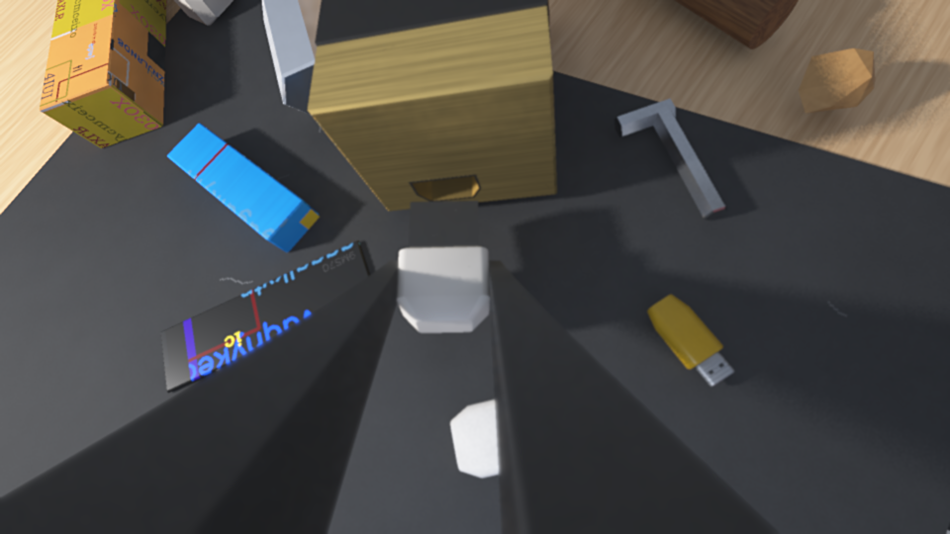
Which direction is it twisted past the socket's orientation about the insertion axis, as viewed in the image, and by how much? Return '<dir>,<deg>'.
clockwise,11
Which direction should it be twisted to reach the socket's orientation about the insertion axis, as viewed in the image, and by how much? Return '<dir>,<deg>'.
counterclockwise,11
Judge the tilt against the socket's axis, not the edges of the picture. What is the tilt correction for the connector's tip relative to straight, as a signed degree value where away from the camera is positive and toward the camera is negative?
-5°
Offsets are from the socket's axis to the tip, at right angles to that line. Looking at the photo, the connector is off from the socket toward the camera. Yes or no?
Yes
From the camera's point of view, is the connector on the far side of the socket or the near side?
The near side
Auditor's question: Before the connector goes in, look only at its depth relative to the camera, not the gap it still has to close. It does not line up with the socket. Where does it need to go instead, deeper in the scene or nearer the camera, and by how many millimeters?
Deeper in the scene, 4.0 mm
